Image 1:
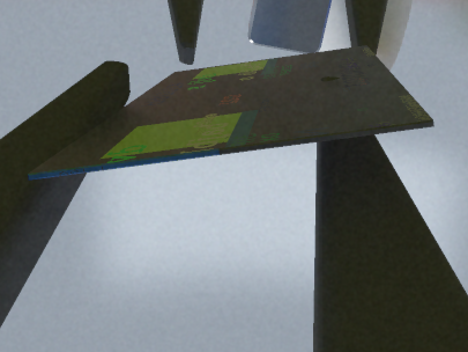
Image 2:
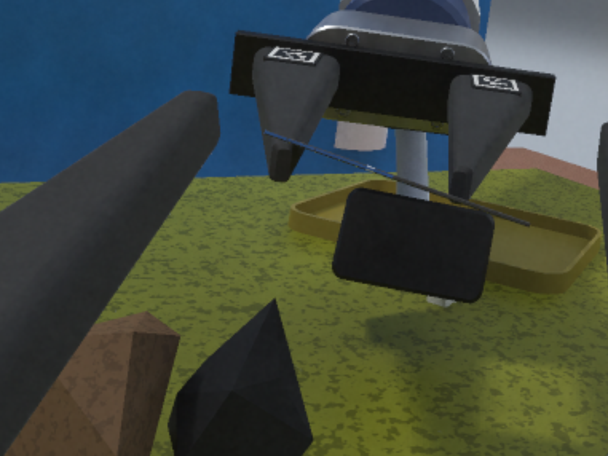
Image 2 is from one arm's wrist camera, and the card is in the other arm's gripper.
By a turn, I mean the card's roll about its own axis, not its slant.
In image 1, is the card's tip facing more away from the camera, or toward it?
away
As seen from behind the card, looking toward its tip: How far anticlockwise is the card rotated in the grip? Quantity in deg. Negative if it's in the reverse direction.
12.0
